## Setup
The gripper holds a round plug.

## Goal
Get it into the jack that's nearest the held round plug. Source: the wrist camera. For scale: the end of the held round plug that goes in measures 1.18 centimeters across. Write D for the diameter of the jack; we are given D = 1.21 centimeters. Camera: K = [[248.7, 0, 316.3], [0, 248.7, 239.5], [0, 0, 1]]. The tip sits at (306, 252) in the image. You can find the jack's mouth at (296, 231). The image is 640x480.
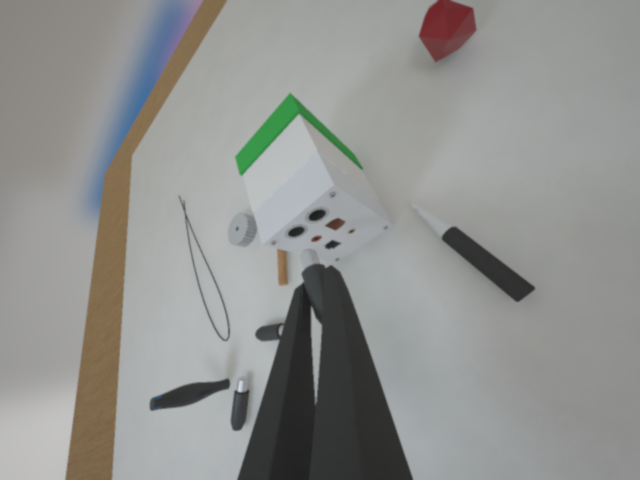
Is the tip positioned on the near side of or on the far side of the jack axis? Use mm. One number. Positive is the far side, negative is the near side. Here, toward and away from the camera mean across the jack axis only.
+4.6
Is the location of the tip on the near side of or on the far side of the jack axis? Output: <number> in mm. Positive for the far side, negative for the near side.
+4.6
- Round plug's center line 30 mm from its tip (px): (321, 293)
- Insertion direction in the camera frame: [-0.32, -0.82, 0.47]
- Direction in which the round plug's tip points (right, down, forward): [-0.32, -0.82, 0.47]
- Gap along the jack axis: 14.7 mm
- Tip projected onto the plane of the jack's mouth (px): (300, 234)
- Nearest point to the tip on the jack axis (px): (302, 250)
